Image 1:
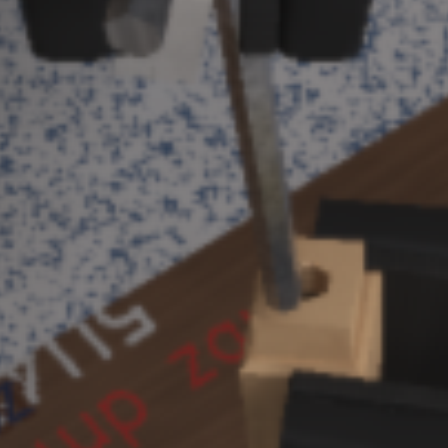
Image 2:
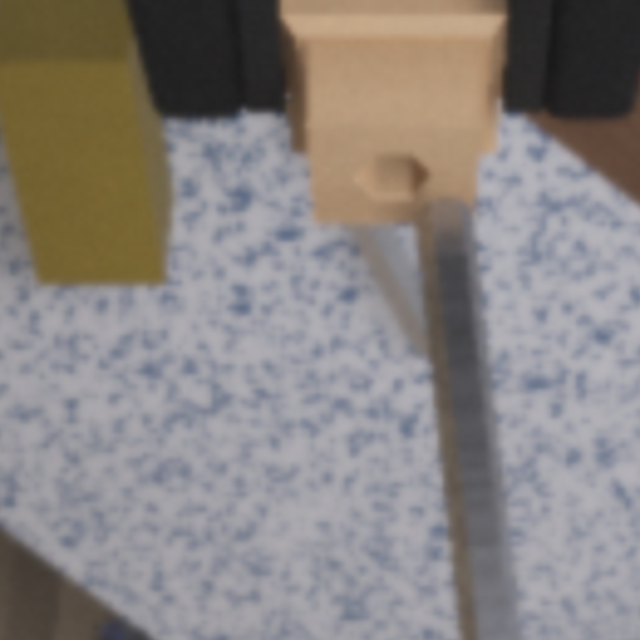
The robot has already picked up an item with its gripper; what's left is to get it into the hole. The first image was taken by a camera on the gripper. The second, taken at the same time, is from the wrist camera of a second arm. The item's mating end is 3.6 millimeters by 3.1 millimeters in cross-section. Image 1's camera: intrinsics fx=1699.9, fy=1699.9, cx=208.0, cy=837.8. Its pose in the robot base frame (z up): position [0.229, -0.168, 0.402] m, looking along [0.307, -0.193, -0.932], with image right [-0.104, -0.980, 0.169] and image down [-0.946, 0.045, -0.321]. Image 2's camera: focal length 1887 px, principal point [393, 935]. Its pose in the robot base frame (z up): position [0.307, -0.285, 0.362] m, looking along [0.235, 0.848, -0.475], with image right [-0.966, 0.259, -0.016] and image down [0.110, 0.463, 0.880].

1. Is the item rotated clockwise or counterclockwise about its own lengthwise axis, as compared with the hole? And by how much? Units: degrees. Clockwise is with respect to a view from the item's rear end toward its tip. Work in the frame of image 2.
Unclear from this view: somewhere between 12° clockwise and 16° counterclockwise. A closer look or another angle would help.

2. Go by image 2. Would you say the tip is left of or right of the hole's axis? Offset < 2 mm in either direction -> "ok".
right

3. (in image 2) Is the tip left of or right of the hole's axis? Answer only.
right

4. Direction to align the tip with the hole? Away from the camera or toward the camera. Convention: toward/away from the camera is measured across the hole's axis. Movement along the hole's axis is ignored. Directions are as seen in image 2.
toward

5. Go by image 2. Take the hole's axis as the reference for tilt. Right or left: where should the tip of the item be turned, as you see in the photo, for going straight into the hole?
right

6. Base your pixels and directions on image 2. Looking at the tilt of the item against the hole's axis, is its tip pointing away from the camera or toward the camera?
toward

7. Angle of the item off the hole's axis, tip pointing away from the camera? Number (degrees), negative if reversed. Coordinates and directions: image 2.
-2
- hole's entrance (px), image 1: [308, 281]
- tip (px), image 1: [284, 298]
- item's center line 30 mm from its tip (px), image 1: [250, 80]
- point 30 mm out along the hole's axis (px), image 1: [295, 32]
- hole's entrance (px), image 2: [393, 177]
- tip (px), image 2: [442, 210]
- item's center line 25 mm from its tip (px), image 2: [487, 602]
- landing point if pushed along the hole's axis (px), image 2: [442, 196]
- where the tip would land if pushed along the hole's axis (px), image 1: [285, 305]

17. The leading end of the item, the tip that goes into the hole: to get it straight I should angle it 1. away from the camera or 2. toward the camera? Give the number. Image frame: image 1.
2

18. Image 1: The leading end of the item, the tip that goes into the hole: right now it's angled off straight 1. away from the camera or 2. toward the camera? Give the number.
1
